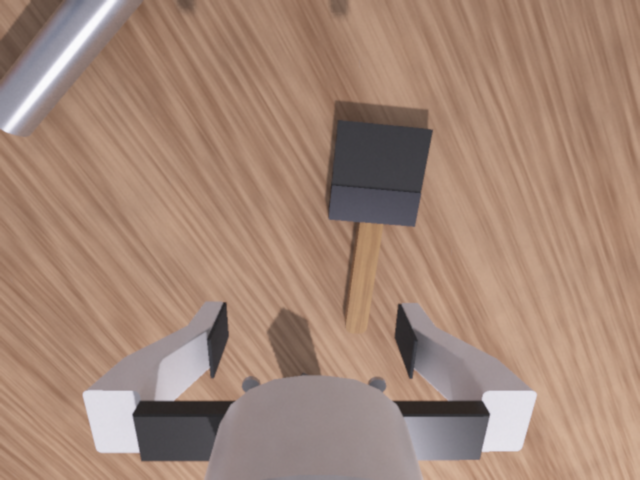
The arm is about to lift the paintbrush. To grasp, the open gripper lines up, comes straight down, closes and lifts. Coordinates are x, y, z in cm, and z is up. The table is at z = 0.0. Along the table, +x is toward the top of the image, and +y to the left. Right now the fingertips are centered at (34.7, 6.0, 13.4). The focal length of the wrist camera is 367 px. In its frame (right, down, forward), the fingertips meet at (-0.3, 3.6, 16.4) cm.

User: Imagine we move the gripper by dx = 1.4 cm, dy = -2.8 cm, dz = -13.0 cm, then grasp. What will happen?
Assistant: A finger hits the paintbrush on the way in.

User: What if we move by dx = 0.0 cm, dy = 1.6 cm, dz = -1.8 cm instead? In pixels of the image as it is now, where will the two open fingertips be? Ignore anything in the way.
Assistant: (202, 299) and (355, 301)

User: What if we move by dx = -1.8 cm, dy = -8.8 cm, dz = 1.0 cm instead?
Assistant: (428, 364) and (594, 364)

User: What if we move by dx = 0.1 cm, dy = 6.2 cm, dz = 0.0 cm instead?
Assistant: (86, 318) and (257, 319)

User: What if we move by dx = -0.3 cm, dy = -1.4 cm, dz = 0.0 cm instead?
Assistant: (261, 323) and (427, 324)
